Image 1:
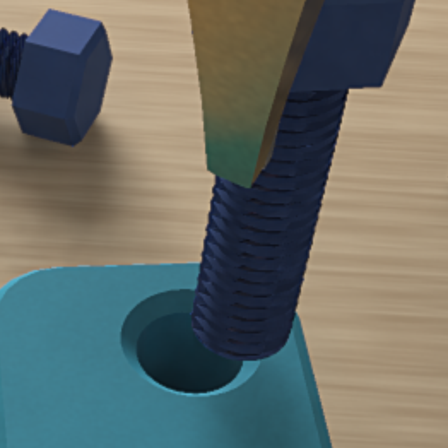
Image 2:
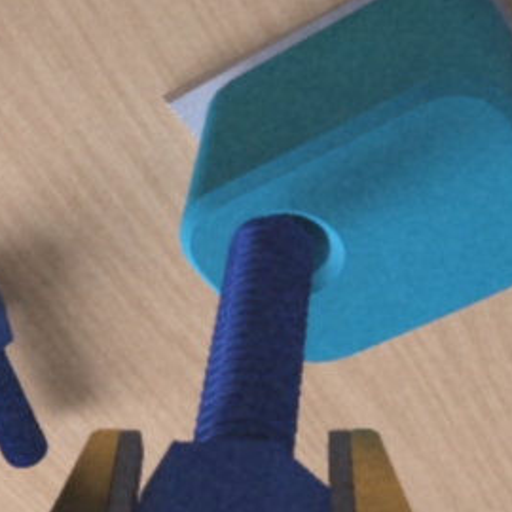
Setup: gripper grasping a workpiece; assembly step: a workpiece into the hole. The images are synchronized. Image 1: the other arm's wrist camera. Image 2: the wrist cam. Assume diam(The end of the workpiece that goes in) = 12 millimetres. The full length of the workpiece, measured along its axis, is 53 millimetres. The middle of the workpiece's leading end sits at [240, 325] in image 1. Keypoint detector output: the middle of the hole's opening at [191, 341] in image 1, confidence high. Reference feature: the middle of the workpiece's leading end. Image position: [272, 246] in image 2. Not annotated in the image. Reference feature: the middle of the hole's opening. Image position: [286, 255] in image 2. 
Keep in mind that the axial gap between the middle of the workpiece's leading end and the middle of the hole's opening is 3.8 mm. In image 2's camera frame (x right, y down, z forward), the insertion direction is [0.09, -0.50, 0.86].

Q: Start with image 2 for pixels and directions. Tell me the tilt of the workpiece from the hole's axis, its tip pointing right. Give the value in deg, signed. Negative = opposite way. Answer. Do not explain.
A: 1
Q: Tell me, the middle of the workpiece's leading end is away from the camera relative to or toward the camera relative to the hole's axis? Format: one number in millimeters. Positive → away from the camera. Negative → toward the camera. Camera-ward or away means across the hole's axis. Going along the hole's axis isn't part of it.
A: -4.8
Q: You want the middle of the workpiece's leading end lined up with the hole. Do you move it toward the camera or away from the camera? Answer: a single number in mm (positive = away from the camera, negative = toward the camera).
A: 4.8
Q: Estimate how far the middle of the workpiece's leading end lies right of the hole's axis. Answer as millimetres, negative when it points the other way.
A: -2.2
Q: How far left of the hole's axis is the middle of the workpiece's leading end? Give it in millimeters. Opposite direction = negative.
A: 2.2
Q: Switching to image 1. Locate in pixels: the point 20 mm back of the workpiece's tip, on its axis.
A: [266, 198]
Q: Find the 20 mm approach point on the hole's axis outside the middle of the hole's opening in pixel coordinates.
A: [212, 219]
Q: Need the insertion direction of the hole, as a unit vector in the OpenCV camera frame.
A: [-0.04, 0.65, 0.76]
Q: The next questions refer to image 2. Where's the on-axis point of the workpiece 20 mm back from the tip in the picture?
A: [257, 350]
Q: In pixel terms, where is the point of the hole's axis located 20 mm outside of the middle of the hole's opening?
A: [276, 355]
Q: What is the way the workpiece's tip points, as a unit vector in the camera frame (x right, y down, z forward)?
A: [0.11, -0.50, 0.86]
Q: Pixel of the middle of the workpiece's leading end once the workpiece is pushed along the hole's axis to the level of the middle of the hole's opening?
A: [274, 229]
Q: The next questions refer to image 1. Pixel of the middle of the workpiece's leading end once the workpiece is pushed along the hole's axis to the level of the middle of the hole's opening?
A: [236, 347]
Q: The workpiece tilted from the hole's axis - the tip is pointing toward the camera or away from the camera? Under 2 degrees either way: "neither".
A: neither
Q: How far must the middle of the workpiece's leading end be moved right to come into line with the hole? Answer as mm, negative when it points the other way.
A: -5.2
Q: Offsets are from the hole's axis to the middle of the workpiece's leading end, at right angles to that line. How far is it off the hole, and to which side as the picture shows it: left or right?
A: 5.2 mm to the right
